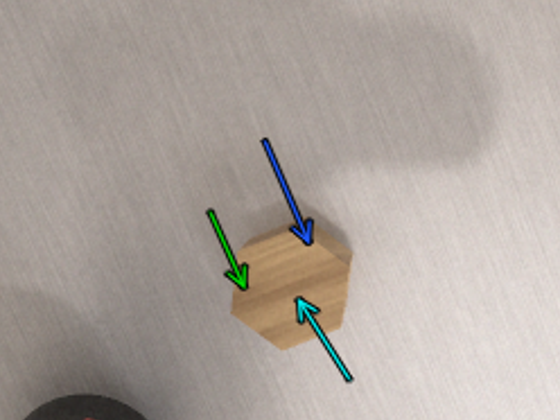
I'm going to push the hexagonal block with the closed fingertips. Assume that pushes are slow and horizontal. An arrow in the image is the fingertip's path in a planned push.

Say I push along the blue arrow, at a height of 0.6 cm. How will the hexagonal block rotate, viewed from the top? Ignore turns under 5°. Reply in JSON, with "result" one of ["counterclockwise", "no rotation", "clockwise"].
{"result": "clockwise"}
